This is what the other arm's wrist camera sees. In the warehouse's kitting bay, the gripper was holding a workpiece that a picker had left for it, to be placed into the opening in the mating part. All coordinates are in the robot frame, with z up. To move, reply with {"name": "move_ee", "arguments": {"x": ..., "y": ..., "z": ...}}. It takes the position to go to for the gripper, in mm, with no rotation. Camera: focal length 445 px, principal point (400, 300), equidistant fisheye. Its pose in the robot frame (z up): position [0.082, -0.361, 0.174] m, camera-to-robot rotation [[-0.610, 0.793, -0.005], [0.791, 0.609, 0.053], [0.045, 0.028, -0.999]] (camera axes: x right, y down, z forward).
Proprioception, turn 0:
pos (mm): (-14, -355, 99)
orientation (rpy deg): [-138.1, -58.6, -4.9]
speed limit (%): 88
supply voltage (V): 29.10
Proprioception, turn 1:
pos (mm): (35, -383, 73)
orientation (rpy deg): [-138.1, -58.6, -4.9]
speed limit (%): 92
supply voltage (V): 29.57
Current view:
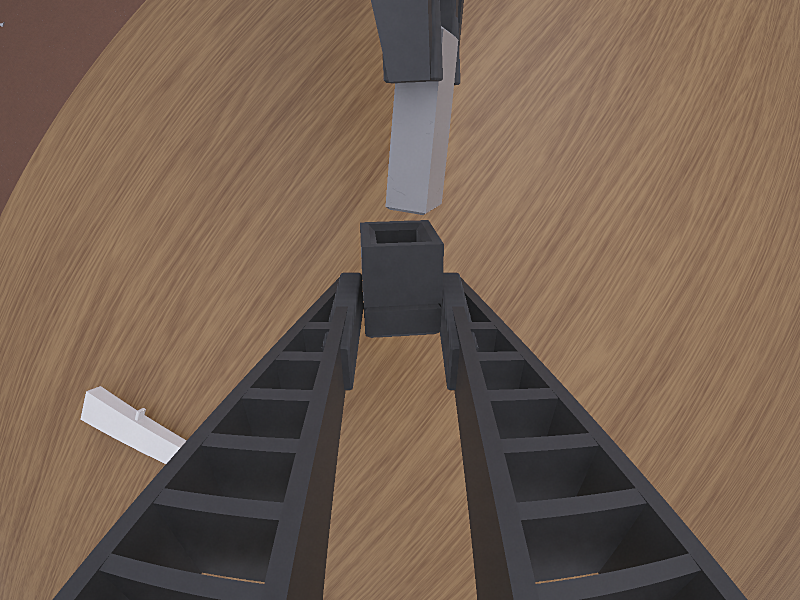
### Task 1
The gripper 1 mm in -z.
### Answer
{"name": "move_ee", "arguments": {"x": 35, "y": -383, "z": 72}}

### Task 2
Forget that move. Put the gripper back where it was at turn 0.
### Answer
{"name": "move_ee", "arguments": {"x": -14, "y": -355, "z": 99}}

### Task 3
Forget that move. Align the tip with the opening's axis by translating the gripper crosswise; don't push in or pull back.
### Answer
{"name": "move_ee", "arguments": {"x": 38, "y": -386, "z": 73}}
